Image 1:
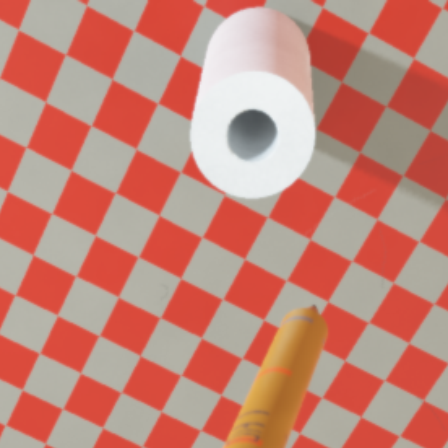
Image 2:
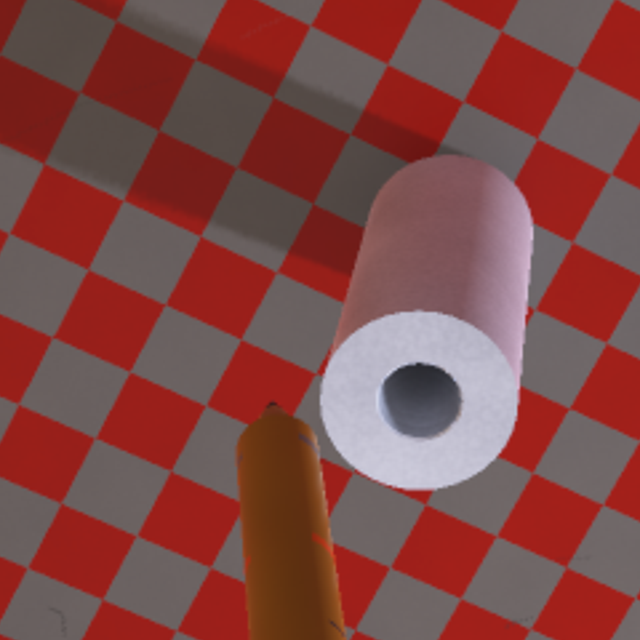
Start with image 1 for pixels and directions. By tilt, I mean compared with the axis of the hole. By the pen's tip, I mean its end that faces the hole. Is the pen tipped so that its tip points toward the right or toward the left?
Its tip points toward the right.
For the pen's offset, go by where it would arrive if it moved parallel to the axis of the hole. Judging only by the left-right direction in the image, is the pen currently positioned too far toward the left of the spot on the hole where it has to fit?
No
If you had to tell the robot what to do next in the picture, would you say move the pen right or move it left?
I'd say move it left.
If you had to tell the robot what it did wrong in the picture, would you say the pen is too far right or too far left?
I'd say it's too far right.
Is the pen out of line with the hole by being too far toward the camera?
No
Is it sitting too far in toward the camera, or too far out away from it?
Too far out away from it
